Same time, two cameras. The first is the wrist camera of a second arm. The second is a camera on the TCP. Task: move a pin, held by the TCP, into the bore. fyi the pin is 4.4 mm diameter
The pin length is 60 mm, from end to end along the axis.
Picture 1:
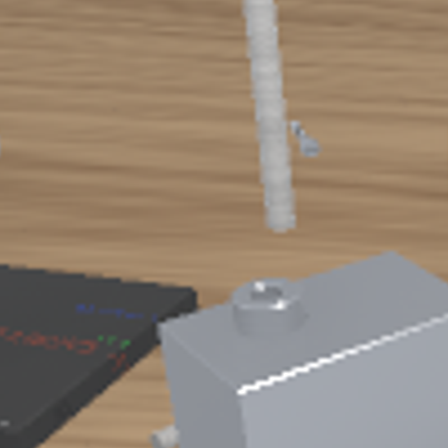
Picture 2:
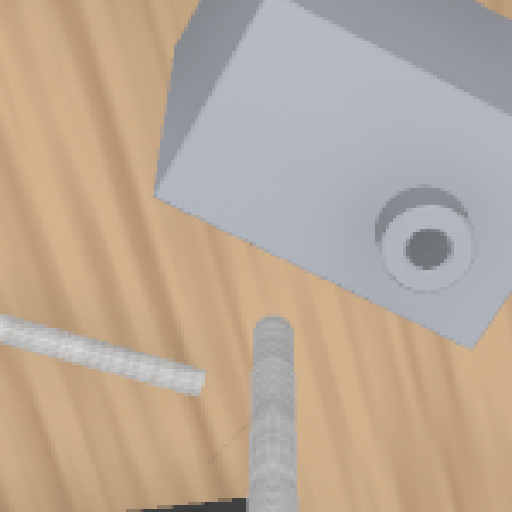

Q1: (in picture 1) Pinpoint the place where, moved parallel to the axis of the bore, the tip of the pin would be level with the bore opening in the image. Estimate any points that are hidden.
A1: [283, 240]
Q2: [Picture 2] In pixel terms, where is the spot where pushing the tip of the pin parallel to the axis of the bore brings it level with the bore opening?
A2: [272, 320]
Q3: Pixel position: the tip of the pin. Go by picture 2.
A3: [273, 333]
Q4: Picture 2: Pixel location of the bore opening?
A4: [428, 251]
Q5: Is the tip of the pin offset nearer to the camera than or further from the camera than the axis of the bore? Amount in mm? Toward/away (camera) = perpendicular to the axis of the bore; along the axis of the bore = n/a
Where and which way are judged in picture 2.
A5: 5.6 mm further
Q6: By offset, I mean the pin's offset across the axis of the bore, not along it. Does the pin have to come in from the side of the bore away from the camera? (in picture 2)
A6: Yes
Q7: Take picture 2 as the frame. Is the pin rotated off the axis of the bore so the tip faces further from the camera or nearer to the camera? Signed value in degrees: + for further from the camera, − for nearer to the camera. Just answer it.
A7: 0.6
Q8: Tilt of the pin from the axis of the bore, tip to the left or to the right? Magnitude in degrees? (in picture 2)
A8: 1.1° right
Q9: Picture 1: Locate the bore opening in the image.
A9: [266, 291]
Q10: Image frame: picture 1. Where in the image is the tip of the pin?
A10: [281, 225]
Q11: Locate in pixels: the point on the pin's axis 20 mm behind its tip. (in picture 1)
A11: [269, 109]
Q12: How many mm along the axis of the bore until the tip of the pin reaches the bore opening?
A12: 2.9 mm
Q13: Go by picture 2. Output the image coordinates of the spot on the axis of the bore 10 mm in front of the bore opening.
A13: [441, 295]
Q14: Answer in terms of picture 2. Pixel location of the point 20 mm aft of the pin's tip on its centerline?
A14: [273, 440]
